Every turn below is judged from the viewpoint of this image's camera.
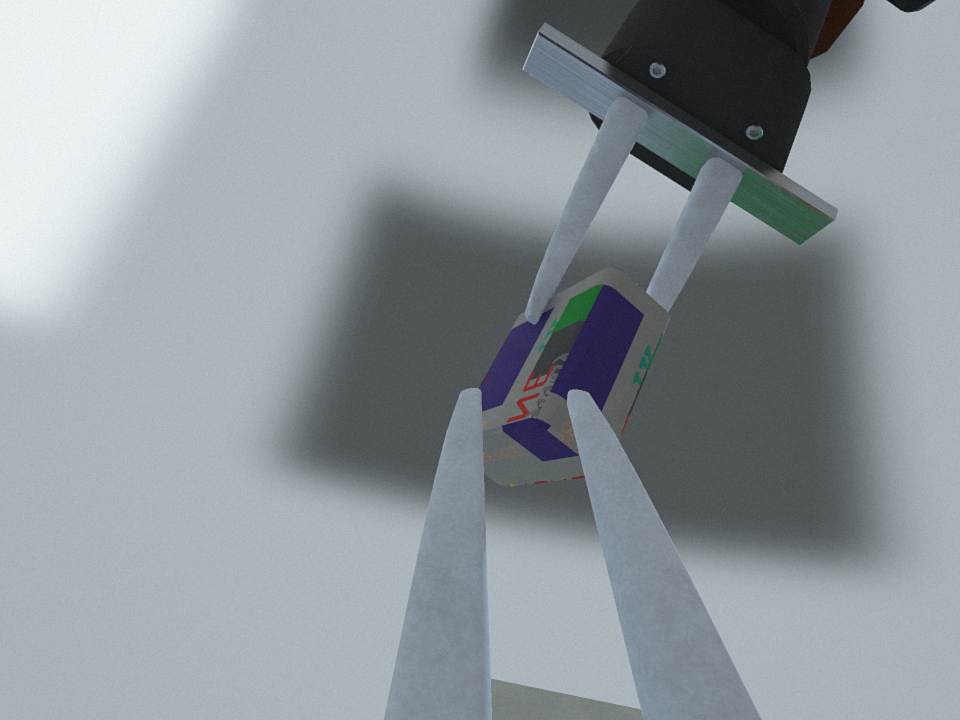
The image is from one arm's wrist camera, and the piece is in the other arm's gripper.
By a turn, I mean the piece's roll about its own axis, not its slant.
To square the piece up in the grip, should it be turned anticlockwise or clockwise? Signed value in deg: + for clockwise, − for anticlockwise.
-14
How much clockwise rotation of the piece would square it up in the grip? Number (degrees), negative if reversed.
-14
